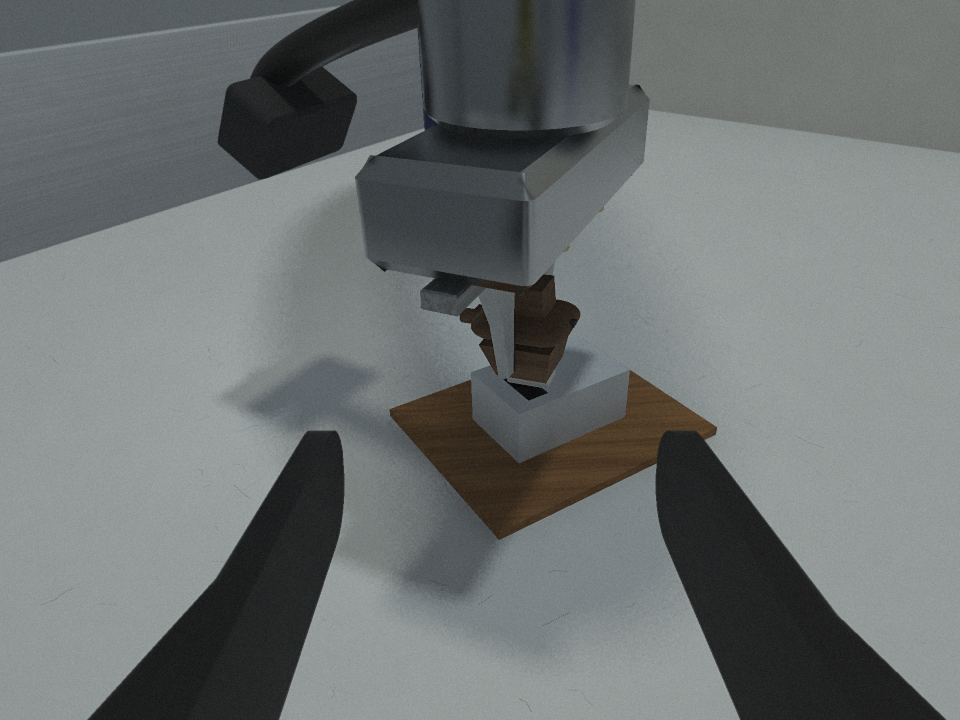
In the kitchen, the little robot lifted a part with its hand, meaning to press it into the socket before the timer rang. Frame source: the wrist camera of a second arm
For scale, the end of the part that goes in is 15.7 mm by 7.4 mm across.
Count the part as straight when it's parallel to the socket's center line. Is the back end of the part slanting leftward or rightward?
It slants leftward.
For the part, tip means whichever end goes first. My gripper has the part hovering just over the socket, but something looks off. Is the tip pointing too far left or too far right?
Too far right.
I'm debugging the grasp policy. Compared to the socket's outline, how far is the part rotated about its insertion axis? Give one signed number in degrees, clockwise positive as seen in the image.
-33°
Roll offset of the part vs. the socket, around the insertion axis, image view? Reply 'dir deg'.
ccw 33
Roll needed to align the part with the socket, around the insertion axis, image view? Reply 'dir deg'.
cw 33
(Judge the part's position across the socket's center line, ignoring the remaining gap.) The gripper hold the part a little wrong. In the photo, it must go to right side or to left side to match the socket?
Left side
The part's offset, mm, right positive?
2.2 mm
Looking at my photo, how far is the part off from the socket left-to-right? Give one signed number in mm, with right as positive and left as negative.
+2.2 mm
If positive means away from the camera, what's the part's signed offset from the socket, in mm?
-19.5 mm
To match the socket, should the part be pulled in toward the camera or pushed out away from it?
Pushed out
